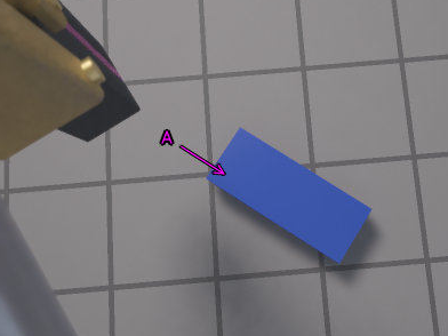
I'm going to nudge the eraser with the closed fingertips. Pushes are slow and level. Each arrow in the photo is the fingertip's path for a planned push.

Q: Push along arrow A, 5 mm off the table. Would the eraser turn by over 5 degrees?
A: No.
